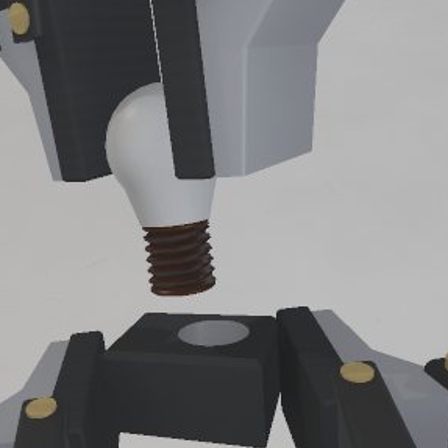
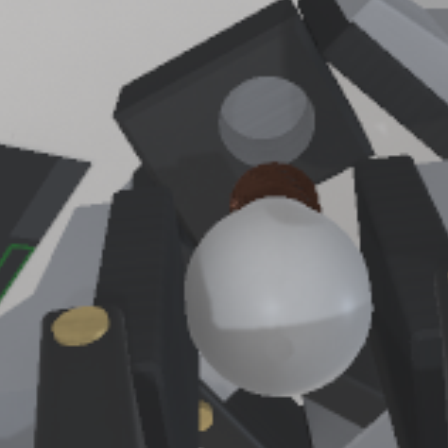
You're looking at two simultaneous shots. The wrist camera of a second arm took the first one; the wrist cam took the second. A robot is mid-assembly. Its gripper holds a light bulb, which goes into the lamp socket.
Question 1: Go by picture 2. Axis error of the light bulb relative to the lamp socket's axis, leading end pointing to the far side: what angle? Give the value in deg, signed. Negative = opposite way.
0
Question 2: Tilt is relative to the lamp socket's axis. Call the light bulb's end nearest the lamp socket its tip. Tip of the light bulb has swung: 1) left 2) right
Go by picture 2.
2
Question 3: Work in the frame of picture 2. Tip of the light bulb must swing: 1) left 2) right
1
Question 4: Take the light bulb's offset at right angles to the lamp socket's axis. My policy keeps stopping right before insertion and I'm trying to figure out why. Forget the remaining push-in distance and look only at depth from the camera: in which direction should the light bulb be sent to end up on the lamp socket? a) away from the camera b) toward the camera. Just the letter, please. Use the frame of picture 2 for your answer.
b
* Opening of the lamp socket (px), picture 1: (213, 332)
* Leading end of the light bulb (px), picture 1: (183, 287)
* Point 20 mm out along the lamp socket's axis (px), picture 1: (206, 229)
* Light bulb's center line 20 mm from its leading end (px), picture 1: (169, 174)
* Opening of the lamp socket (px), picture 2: (266, 122)
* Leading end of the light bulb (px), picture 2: (274, 202)
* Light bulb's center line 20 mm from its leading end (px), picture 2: (276, 275)
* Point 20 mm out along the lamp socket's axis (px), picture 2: (276, 175)
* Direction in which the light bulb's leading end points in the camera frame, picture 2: [0.07, -0.26, 0.96]
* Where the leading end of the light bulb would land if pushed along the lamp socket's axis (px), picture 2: (269, 171)
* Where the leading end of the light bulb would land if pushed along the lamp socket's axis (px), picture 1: (187, 344)
